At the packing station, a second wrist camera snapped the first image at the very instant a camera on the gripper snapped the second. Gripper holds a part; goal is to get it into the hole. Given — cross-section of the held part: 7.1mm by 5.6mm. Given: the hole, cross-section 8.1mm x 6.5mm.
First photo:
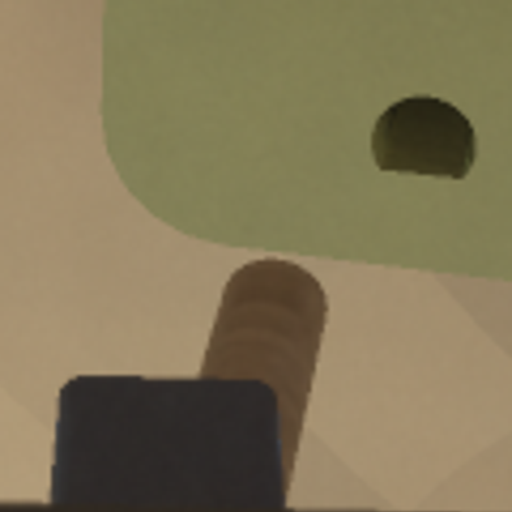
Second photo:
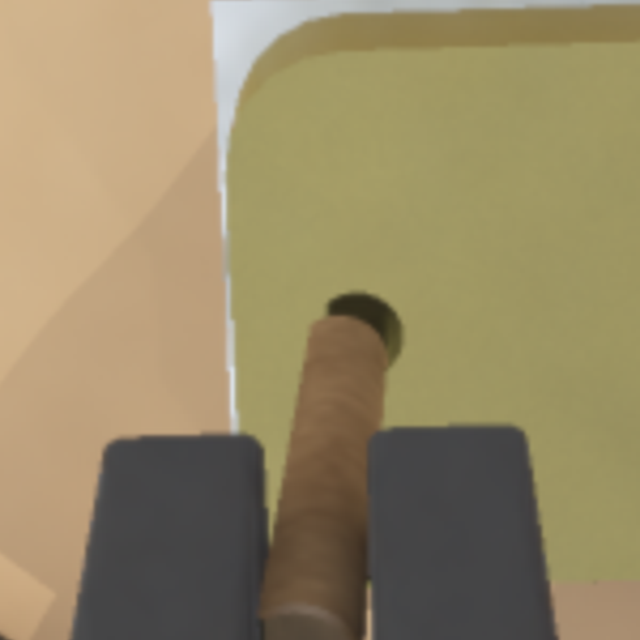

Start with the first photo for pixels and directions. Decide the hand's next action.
Tilt the part's tail end 3° nearer to the camera, pivoting on its tip. Move the part 7 mm to the right and 2 mm nearer to the camera. Then slide it straight in.
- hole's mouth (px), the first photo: (423, 144)
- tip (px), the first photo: (275, 302)
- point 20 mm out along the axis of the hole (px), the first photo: (394, 266)
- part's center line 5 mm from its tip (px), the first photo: (265, 342)
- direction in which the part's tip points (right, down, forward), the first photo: [0.15, -0.43, 0.89]
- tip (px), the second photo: (339, 359)
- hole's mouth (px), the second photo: (357, 337)
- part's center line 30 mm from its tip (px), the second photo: (312, 552)
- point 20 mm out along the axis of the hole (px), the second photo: (358, 427)
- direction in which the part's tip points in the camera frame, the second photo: [0.03, -0.23, 0.97]
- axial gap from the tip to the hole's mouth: 25 mm
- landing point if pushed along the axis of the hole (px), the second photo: (340, 255)
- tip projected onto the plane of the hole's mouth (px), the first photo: (326, 147)
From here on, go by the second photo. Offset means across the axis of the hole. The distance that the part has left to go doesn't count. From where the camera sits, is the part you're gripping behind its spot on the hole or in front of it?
In front
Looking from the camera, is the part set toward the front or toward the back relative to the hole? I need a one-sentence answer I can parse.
It is set toward the front.
